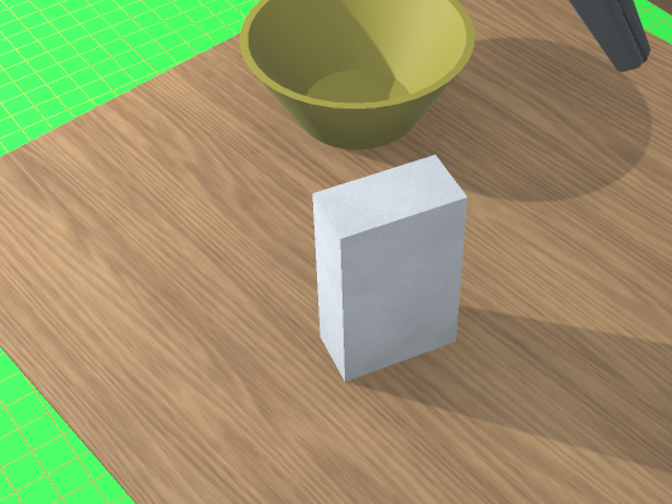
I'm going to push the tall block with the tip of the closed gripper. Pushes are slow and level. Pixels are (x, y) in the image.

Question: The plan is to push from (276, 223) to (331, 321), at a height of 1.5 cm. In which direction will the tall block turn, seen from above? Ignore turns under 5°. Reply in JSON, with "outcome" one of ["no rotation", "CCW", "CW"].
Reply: {"outcome": "CCW"}
